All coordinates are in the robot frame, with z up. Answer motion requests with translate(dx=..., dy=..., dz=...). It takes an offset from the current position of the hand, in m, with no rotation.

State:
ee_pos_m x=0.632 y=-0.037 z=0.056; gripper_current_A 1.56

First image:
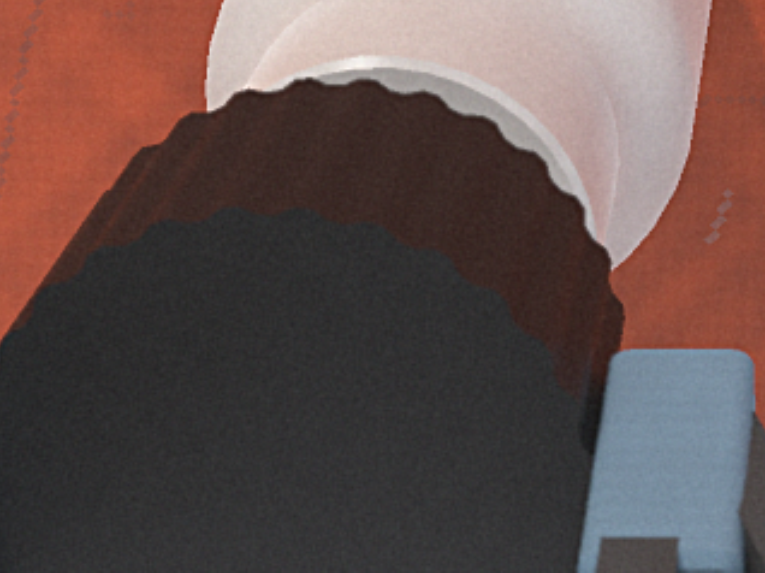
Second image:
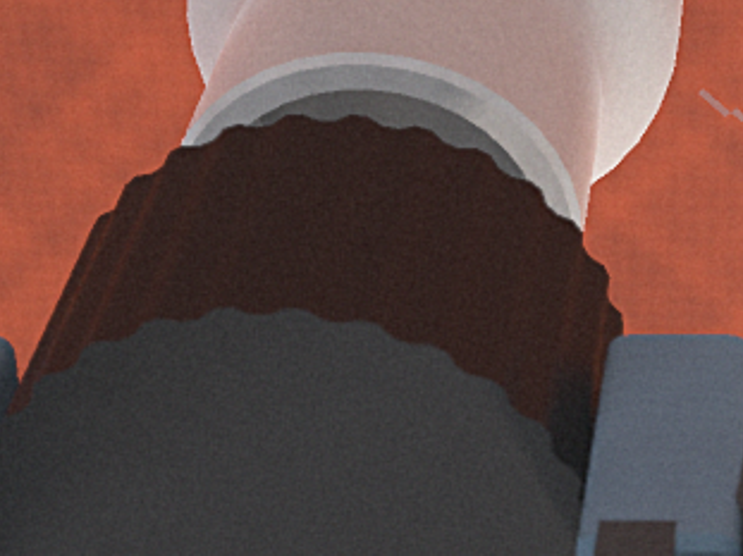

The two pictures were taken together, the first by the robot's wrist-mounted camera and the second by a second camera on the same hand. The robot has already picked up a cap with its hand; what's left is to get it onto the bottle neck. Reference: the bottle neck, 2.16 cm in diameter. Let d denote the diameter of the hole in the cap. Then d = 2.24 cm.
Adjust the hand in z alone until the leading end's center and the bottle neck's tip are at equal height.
translate(dx=0.000, dy=0.000, dz=-0.008)
